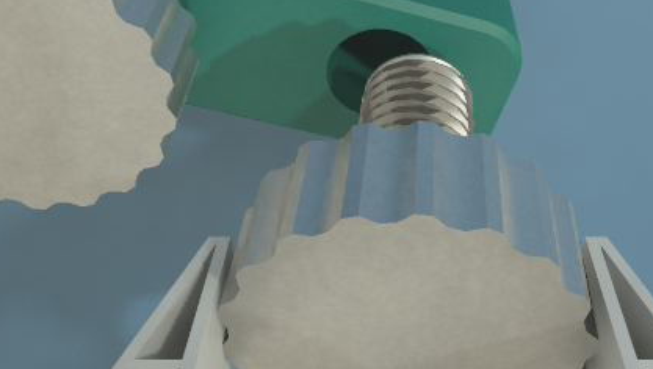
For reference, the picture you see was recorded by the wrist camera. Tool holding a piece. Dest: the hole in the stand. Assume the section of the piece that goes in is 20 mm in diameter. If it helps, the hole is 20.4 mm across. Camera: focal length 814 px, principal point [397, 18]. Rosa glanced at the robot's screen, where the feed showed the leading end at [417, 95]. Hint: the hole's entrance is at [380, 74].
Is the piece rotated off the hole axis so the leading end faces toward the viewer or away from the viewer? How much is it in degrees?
0°

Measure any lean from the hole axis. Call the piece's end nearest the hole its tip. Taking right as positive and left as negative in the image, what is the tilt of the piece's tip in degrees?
3°

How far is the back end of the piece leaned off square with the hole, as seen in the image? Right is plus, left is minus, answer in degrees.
-3°

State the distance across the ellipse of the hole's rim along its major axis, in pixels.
108 px

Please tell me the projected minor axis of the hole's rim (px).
87 px

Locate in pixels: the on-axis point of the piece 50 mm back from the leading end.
[406, 333]

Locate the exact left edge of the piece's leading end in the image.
[367, 94]

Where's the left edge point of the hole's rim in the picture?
[326, 74]

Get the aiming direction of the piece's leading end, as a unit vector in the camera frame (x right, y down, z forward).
[0.05, -0.53, 0.84]

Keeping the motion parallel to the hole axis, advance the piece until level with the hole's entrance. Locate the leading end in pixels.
[416, 74]

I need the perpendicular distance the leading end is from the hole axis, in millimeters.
6.8 mm
